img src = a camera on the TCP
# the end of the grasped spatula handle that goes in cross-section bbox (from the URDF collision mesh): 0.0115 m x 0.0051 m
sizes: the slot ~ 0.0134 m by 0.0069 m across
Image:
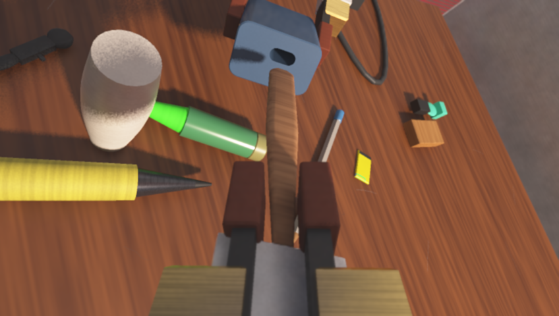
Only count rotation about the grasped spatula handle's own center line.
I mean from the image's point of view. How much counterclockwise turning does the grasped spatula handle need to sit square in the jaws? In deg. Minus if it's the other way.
19
